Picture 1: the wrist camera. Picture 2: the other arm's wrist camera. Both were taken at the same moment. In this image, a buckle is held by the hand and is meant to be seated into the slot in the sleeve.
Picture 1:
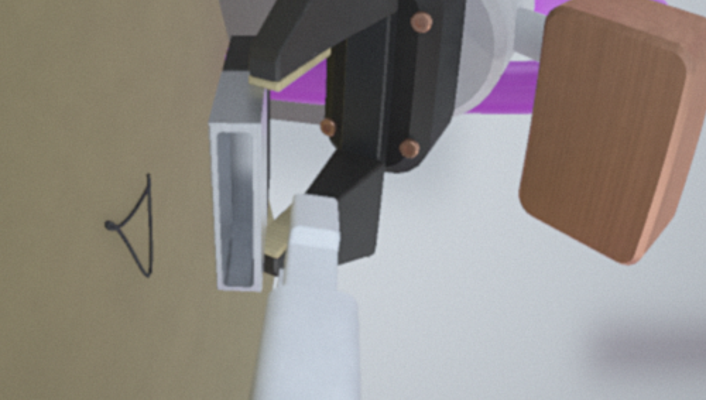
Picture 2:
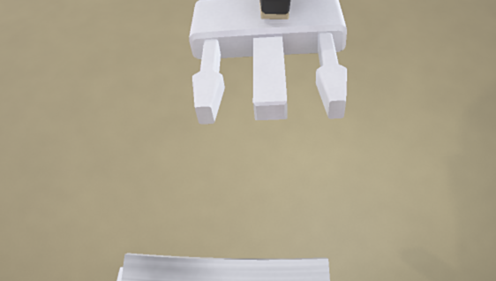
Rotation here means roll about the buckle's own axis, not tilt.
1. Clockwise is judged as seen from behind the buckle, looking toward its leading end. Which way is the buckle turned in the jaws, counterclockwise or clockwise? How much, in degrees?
clockwise, 7.4°
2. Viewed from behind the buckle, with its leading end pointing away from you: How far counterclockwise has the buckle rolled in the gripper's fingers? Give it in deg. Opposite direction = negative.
-7.4
